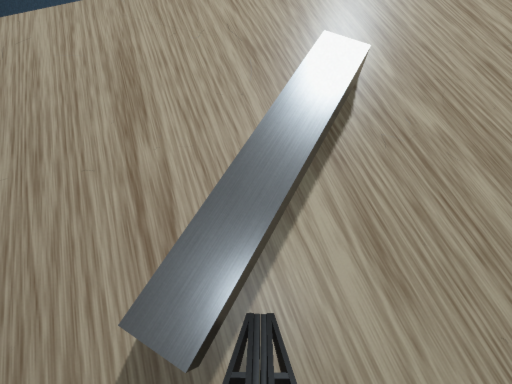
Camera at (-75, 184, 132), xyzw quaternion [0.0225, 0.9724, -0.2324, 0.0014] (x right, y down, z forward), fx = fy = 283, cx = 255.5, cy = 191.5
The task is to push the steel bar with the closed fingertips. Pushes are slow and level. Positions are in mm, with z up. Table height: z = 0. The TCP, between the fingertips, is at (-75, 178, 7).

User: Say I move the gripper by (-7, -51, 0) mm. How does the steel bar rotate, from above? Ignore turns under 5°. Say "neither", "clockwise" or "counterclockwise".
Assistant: clockwise

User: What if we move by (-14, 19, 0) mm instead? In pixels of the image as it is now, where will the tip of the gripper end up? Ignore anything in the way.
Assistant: (300, 372)
